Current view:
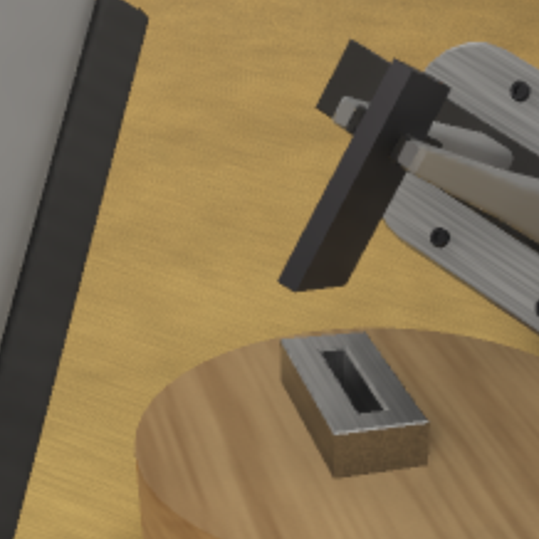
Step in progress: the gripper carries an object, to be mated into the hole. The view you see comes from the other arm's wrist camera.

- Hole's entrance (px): (351, 378)
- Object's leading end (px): (312, 284)
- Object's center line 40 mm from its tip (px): (409, 101)
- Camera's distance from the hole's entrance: 26.6 cm
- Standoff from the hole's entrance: 24 mm
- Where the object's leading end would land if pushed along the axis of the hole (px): (313, 392)
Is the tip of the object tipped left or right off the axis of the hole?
Left
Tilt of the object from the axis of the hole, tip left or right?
Left
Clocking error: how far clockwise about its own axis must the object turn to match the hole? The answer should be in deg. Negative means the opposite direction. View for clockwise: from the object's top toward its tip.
-39
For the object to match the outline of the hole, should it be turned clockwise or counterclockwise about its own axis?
Counterclockwise
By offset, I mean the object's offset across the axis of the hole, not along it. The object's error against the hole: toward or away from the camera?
Toward
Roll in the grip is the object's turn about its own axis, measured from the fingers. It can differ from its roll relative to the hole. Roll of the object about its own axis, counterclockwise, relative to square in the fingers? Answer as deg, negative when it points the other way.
17
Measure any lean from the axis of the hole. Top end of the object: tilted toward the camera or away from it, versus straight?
Away
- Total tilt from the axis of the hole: 28 degrees
